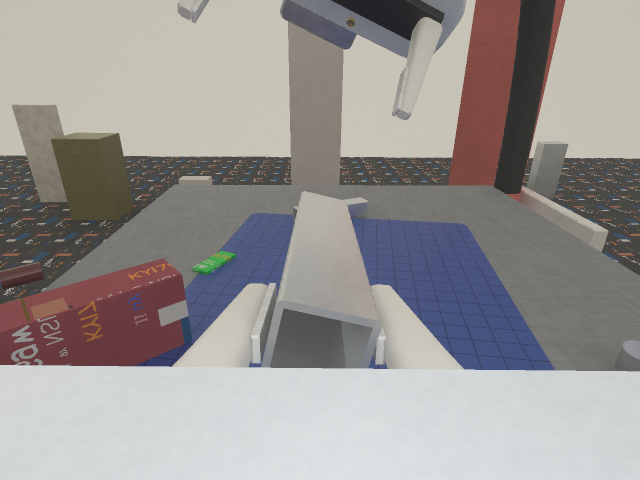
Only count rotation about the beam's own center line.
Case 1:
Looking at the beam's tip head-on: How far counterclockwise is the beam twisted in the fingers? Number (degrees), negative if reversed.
+13.2
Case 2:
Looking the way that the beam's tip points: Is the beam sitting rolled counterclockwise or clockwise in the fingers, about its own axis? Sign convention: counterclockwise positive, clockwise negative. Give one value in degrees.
-13.2
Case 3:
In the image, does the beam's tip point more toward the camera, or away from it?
Away
